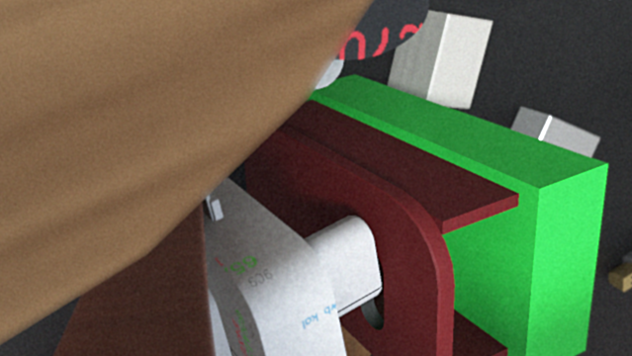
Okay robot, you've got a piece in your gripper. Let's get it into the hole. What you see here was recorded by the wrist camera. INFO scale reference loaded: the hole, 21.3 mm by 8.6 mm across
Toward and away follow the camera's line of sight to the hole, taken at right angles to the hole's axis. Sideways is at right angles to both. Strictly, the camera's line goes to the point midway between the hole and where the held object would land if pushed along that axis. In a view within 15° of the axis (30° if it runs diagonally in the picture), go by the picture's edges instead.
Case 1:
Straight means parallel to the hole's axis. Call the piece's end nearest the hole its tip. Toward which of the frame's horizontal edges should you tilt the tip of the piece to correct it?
Toward the bottom edge
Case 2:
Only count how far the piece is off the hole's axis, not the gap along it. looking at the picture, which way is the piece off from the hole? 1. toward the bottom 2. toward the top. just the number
2
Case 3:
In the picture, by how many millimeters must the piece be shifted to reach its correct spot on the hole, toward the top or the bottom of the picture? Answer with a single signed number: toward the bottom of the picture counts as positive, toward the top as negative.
+7.4 mm
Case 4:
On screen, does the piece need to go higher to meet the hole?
No
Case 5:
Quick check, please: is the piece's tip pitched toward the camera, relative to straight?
Yes
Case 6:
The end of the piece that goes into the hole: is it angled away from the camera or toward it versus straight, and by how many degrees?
Toward the camera, 5°
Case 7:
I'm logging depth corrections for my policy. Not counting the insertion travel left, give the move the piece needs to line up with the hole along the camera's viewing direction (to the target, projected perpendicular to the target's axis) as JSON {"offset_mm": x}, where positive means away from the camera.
{"offset_mm": 7.0}
